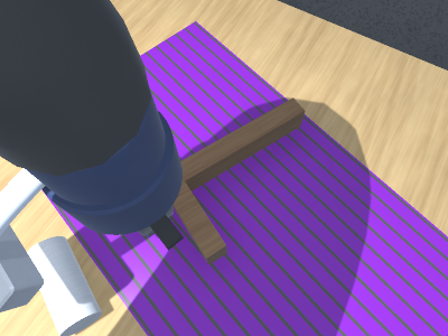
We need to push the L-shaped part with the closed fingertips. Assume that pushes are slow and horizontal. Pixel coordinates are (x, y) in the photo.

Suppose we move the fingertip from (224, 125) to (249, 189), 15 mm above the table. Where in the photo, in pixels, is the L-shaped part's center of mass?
(223, 170)

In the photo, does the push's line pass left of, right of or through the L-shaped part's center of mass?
Right of it

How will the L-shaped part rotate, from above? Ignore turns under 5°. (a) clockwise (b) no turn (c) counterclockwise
a
